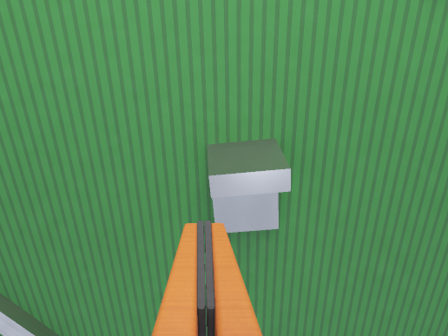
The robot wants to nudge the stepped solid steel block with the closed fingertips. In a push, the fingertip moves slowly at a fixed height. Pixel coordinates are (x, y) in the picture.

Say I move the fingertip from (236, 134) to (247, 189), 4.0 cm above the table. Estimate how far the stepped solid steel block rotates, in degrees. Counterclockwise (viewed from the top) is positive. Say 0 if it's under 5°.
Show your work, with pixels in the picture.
In the picture, it goes mostly down.
The center of mass is at (245, 180). Projected to the push's height, it's at (249, 197).
The push's line passes through the center of mass.
Pushing down, through the center of mass, slides it with almost no turn.
Answer: 0
